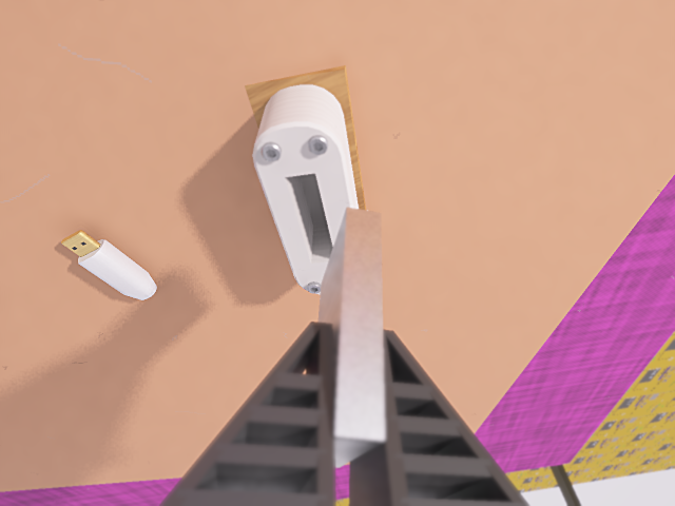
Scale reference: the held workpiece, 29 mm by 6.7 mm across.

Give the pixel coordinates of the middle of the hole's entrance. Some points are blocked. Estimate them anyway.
(313, 223)
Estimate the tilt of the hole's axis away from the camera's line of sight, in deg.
40
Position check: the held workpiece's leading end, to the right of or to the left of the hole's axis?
Right
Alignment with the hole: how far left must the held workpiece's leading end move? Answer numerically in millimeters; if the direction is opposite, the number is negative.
8.3
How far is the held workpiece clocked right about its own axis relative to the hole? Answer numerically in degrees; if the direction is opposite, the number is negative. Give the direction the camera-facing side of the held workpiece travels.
21
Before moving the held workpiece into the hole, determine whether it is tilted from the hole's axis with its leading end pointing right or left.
Right
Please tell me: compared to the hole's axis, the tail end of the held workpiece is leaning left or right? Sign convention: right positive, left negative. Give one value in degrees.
-2
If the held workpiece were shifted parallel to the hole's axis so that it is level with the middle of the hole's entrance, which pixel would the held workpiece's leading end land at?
(346, 204)
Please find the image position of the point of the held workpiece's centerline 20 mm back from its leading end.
(343, 337)
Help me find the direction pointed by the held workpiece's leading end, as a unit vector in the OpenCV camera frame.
[0.04, -0.82, 0.57]
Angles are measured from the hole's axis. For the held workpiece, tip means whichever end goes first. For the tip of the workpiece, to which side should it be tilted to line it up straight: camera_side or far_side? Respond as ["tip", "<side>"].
["tip", "far_side"]
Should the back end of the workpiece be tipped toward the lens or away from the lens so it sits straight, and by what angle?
Toward the lens, 11°
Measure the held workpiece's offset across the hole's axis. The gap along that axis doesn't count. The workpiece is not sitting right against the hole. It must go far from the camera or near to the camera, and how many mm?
Far from the camera, by 6.5 mm.
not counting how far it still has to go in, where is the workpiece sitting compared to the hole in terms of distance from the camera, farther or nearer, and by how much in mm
nearer, 6.5 mm
